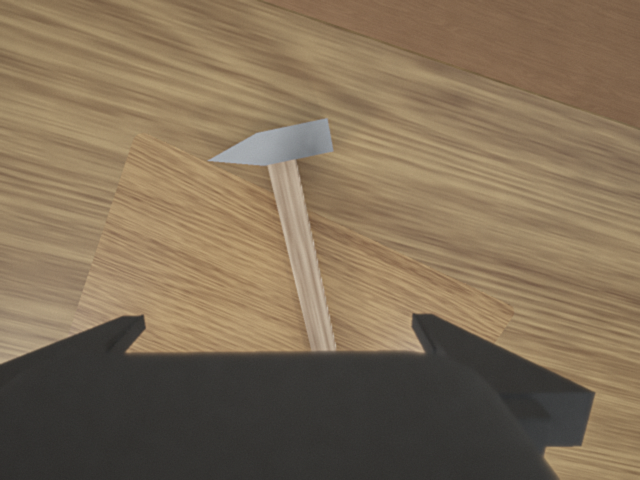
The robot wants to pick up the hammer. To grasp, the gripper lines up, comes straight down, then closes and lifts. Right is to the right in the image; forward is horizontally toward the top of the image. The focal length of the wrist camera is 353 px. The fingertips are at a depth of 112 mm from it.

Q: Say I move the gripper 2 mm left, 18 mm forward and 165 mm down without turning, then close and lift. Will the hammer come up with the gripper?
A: Yes.

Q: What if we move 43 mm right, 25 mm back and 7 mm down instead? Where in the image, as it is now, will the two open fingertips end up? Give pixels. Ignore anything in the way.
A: [285, 373] and [518, 371]

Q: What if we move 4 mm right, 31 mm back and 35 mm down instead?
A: [200, 344] and [393, 343]

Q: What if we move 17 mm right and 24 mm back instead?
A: [205, 386] and [454, 383]
